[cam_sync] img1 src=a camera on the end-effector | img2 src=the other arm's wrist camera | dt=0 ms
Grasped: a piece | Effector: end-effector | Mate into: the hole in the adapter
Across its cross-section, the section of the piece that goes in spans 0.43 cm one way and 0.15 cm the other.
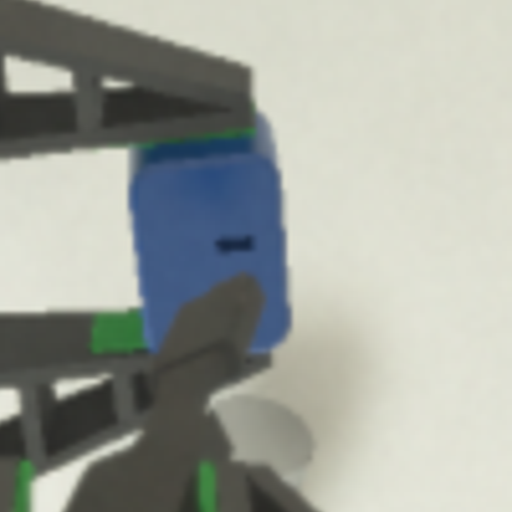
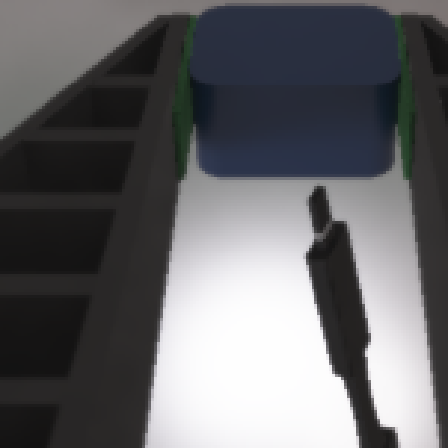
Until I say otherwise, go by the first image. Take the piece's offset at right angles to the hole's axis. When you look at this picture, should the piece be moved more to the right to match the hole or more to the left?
right
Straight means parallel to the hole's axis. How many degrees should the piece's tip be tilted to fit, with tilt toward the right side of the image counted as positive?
-8°
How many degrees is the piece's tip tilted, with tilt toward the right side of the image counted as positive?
8°
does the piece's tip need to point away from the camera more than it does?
no
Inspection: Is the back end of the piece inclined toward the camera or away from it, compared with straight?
The back end is inclined 11° toward the camera.
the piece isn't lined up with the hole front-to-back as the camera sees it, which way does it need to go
back, away from the camera
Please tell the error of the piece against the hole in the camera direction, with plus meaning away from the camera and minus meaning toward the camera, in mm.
-0.8 mm
